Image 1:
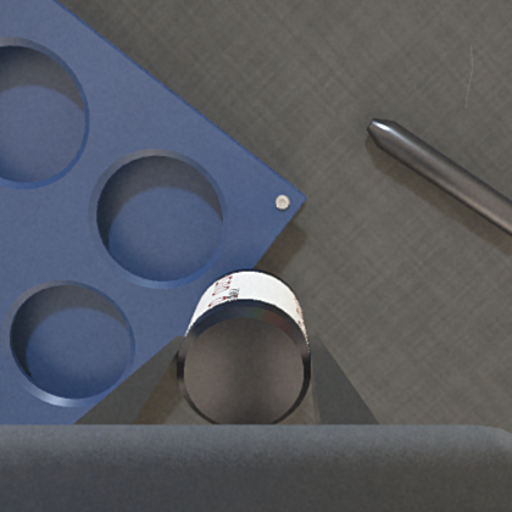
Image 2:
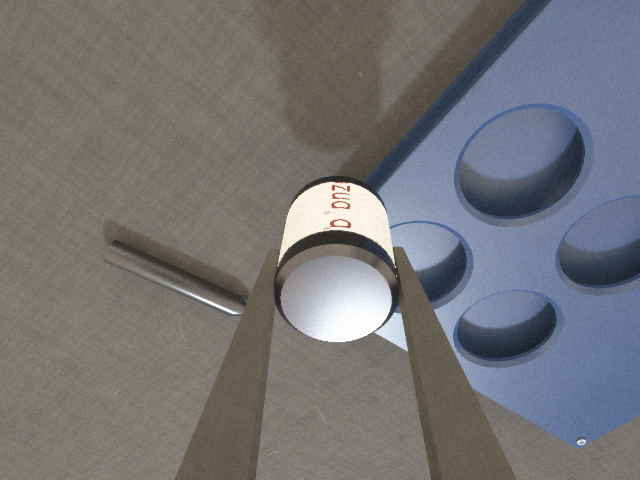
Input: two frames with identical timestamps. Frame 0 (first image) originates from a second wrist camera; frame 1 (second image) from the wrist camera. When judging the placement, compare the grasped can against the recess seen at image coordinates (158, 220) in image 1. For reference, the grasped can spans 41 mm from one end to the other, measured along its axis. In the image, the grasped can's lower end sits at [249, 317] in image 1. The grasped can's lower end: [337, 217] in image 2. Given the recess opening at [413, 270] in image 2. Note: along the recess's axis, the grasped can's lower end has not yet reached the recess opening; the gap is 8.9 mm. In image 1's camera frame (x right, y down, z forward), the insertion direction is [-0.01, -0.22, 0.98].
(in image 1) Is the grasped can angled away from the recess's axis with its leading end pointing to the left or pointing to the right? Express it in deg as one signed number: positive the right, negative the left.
-1

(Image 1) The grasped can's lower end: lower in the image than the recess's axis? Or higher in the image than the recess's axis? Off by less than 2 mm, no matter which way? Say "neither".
Lower

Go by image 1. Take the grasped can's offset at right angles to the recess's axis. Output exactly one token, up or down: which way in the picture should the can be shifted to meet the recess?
up

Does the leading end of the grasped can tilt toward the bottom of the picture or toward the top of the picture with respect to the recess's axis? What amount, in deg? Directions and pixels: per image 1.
1 degree up
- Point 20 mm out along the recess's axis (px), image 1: [142, 229]
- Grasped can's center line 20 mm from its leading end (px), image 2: [336, 253]
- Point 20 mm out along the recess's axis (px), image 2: [422, 307]
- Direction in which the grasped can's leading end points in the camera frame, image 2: [0.04, -0.54, 0.84]
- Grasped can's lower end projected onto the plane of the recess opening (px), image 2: [337, 204]
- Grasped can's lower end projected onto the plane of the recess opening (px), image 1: [251, 309]

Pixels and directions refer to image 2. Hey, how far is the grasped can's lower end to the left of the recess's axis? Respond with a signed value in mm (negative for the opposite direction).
23.2
